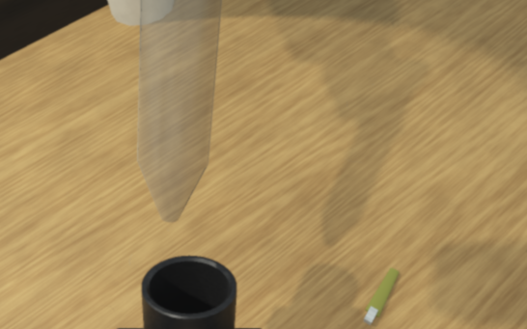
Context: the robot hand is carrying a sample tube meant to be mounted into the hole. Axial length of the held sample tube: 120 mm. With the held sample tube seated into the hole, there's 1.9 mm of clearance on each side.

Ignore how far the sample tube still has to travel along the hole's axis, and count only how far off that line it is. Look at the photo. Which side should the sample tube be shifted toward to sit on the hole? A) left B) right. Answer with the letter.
B
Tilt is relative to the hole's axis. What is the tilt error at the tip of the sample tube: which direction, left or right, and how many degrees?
Left, 4°
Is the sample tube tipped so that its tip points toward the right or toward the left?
Its tip points toward the left.
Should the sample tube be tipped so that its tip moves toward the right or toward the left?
Its tip should move toward the right.
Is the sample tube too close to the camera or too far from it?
Too far
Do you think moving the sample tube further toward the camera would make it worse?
No
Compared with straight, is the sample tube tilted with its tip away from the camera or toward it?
It's tilted with its tip toward the camera.
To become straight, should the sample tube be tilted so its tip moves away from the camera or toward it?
It should be tilted so its tip moves away from the camera.
